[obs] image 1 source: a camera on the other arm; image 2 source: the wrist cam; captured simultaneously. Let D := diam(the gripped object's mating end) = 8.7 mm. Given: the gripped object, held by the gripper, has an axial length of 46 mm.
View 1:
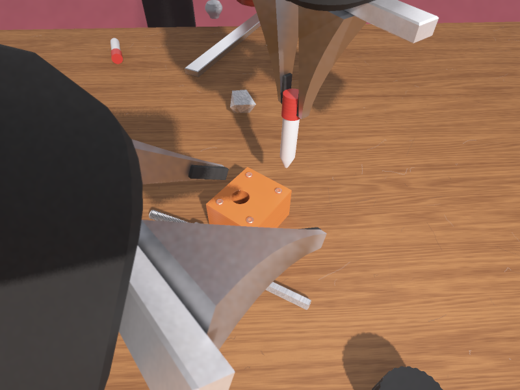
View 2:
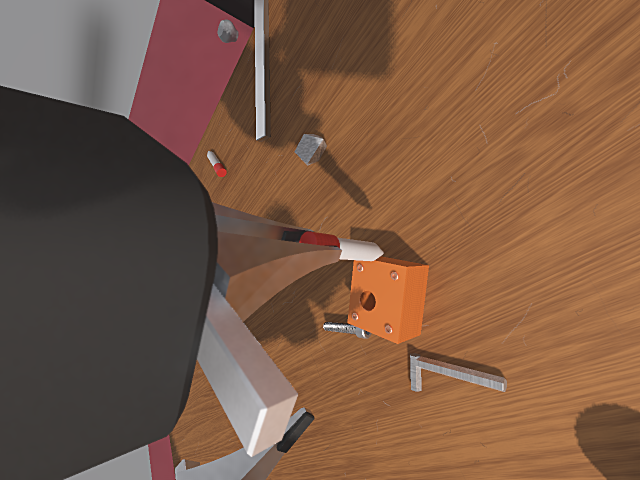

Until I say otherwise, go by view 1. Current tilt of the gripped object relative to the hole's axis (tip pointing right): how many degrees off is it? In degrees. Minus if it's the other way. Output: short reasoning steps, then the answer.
Tip at (286, 166)
30 mm back along its center line: (290, 121)
If it were straight, that would be at (289, 124)
The difference has a component of 1.1 px right
At about 1.94 px/mm, that's 1.1 / 1.94 = 0.6 mm
Its rear end leans asin(0.6 / 30) = 1° that way, so its tip points left
Answer: -1
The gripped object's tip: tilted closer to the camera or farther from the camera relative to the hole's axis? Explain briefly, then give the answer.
If it were straight, the gripped object would be seen about 47° from end-on
It's seen about 51° from end-on
Its rear end leans 51 - 47 = 4° farther from the camera, so its tip points closer to the camera
Answer: Closer
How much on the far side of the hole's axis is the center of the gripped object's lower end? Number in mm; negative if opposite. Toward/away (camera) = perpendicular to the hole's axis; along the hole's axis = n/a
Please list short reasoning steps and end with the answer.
View 1: tip at (286, 166), hole at (240, 196)
View 2: tip at (381, 252), hole at (367, 300)
Let g be the gap along the axis, d the offset away from view 1's camera, and s the offset to the right in view 1
s ≈ 26.1 mm
In view 1 it looks 15.9 mm out along the axis: 0.66 g + 0.74 d - 0.07 s = 15.9
In view 2 it looks -20.5 mm across the axis (down is positive): -0.98 d - 0.22 s = -20.5
Solving: g = 10.0 mm, d = 15.1 mm
Answer: 15.1
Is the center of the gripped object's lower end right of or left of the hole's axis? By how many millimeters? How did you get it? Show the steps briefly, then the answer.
Tip at (286, 166), hole at (240, 196)
Gap along the axis ≈ 9.8 mm
Pushed straight in, it lands at (285, 178)
Its miss has a component of 44.6 px right
Scale that way ≈ 1.71 px/mm
Offset = 44.6 / 1.71 = 26.1 mm
Answer: 26.1 mm right
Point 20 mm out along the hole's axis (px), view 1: (238, 171)
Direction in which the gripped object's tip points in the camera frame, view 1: [-0.02, 0.71, 0.70]
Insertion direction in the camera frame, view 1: [-0.01, 0.67, 0.74]
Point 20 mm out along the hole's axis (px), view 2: (341, 305)
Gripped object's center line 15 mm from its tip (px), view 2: (361, 250)
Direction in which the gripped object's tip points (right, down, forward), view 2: [0.73, 0.09, 0.68]
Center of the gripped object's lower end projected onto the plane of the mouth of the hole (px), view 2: (393, 252)
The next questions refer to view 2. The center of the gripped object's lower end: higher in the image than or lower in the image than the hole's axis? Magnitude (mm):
22.8 mm higher
